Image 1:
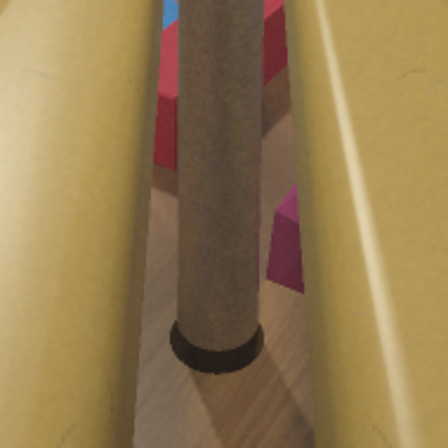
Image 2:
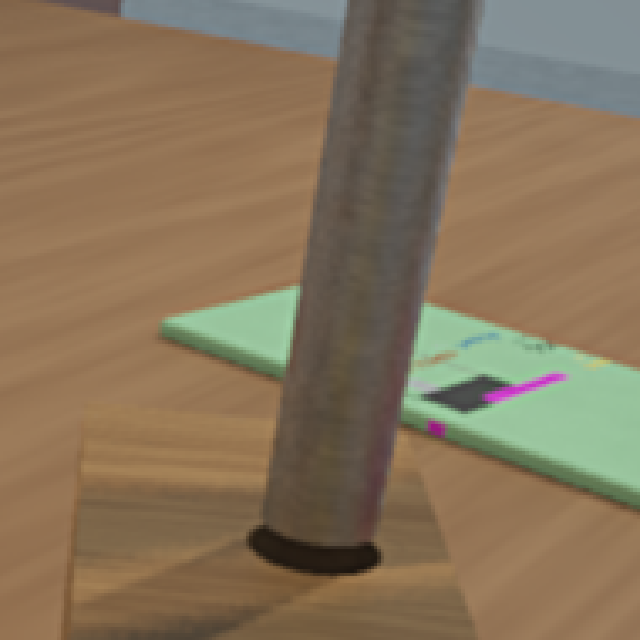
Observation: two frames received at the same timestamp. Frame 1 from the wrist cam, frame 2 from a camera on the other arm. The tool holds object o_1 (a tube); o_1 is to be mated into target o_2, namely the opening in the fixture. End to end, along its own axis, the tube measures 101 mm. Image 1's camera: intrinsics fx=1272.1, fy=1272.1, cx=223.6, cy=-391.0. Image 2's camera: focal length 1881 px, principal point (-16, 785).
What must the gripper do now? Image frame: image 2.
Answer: It's lined up and straight, so push it straight in.
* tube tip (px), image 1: (217, 319)
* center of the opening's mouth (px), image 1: (216, 336)
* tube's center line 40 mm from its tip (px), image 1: (220, 63)
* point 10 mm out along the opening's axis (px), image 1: (217, 275)
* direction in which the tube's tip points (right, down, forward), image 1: [-0.01, 0.98, 0.20]
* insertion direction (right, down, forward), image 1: [-0.01, 0.98, 0.20]
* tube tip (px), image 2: (319, 522)
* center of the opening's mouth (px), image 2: (313, 547)
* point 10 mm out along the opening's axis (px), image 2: (331, 452)
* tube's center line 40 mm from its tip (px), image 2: (397, 97)
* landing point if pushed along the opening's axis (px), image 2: (314, 548)
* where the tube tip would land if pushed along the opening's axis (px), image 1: (217, 336)
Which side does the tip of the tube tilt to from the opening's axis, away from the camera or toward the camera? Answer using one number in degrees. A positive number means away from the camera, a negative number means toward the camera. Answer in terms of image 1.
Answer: -0.3
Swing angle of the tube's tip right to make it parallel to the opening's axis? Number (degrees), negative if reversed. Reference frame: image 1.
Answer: -0.1
